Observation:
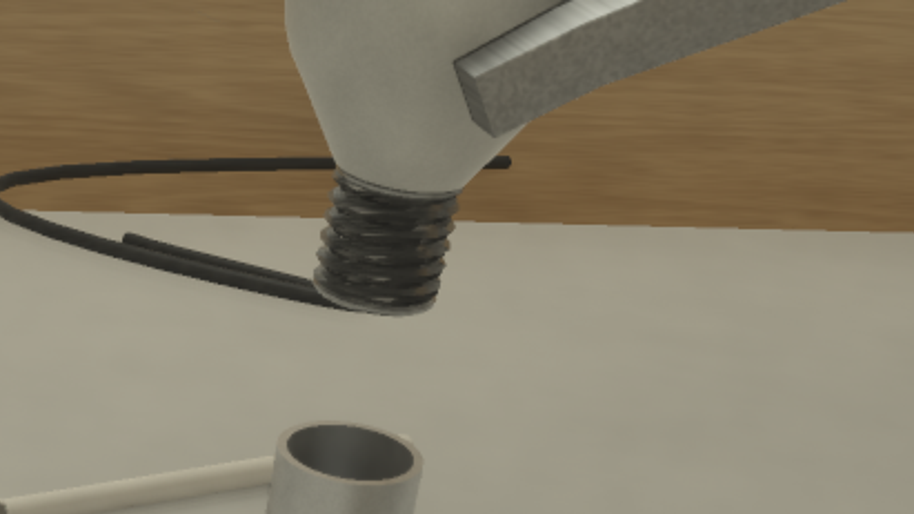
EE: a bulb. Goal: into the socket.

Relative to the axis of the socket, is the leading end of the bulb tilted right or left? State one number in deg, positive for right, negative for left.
-2
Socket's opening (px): [350, 452]
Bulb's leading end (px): [373, 293]
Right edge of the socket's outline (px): [413, 462]
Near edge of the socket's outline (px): [345, 478]
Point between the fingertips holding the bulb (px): [398, 44]
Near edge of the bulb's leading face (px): [369, 313]
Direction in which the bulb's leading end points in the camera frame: [-0.12, 0.86, 0.49]
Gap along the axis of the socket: 35.4 mm
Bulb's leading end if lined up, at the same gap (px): [378, 293]
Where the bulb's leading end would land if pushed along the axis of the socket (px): [345, 452]
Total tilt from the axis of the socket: 3 deg
